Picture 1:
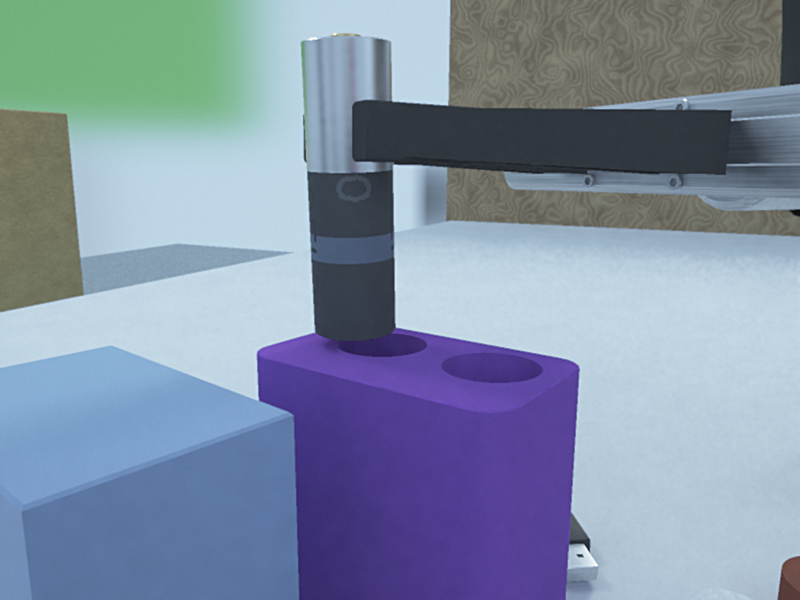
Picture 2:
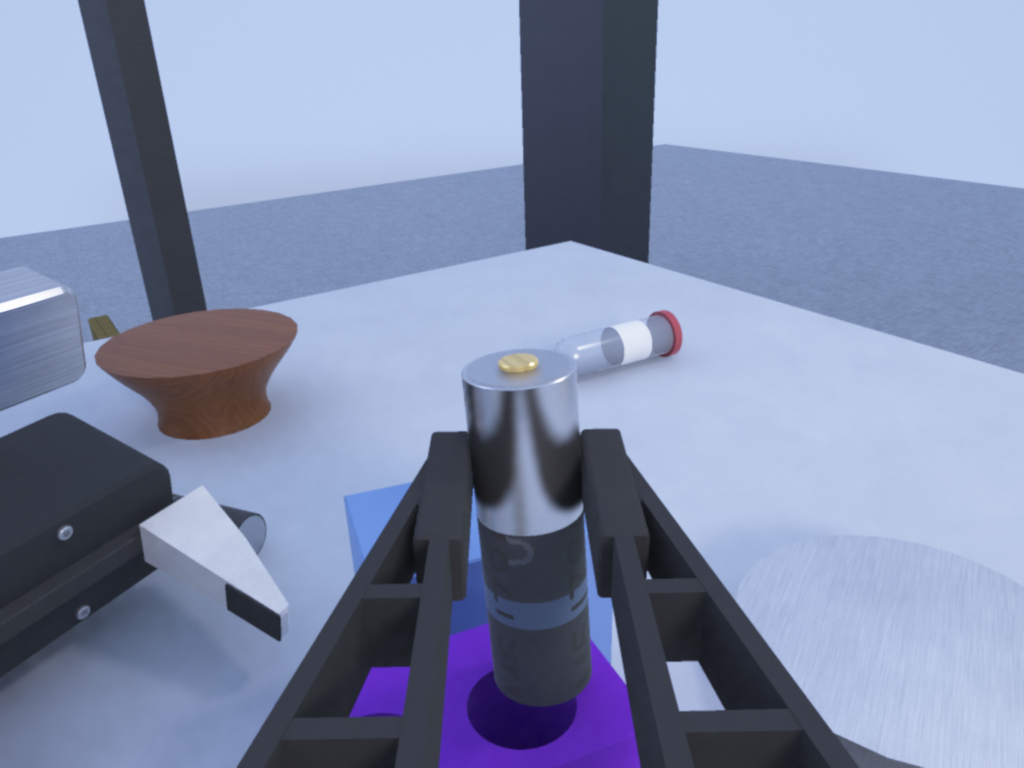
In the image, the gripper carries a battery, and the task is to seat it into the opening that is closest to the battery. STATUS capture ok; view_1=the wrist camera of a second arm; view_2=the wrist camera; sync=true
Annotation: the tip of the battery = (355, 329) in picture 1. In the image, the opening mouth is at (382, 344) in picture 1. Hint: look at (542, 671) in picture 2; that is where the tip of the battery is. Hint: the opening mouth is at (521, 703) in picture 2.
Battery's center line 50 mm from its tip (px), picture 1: (348, 129)
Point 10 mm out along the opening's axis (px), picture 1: (382, 306)
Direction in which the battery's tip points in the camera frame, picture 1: [0.01, 0.96, 0.26]
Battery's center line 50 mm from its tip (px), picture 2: (526, 464)
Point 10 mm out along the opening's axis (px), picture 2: (520, 667)
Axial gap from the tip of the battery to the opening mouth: 3.6 mm
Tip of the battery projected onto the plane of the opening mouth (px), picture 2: (543, 683)
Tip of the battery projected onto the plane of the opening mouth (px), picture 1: (355, 342)
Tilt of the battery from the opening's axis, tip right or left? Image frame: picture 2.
Right
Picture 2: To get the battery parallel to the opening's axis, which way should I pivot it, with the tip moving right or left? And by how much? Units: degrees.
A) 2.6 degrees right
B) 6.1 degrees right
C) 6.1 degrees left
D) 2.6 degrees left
D
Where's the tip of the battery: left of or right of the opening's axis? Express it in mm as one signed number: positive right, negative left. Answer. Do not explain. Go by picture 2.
+4.7
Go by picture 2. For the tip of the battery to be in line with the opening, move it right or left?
Left
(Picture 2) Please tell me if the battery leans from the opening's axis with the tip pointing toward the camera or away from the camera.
Toward
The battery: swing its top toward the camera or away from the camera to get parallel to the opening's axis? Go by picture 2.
Toward
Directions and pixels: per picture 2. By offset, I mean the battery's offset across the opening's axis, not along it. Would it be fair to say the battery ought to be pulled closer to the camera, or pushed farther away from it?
pulled
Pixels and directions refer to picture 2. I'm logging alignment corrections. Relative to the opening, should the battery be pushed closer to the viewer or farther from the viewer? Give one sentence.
It should be pushed closer to the viewer.
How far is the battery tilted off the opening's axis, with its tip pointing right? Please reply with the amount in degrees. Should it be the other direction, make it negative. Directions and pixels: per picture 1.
+1.1
